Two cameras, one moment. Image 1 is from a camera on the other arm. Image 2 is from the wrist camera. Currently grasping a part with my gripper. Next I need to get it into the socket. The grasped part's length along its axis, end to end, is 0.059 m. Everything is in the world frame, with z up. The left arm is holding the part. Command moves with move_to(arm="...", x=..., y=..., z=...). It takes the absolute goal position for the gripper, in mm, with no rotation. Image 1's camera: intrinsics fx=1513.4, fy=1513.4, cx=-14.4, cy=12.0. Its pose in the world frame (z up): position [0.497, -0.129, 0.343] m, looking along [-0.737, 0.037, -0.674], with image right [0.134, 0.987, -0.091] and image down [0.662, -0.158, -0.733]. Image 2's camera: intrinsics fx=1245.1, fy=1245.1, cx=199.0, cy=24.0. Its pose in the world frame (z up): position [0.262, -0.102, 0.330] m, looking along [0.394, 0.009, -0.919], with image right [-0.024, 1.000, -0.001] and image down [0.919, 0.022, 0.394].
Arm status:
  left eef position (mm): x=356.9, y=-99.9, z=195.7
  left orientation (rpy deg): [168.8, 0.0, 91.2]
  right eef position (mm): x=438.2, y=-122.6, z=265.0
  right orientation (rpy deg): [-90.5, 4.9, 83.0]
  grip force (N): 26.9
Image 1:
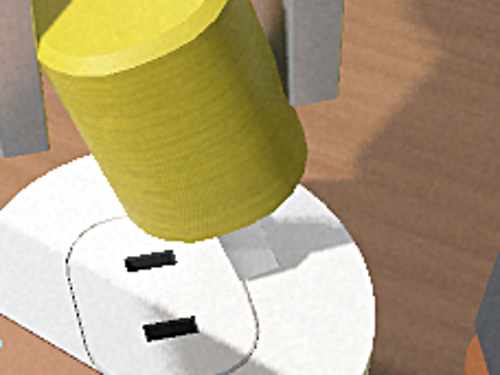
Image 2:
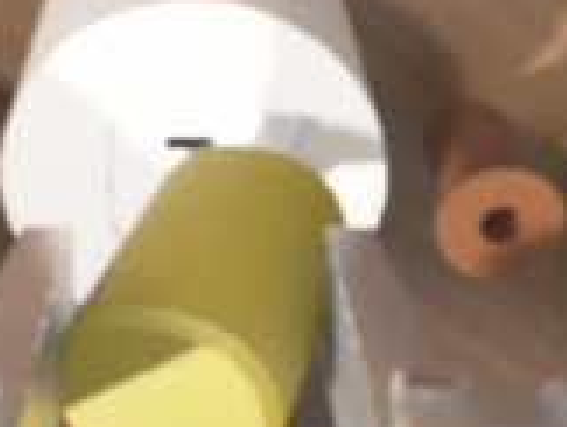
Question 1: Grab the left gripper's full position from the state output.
x=356.9, y=-99.9, z=195.7
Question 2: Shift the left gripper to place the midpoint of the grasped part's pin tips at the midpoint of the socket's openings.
move_to(arm="left", x=362.7, y=-114.5, z=193.3)
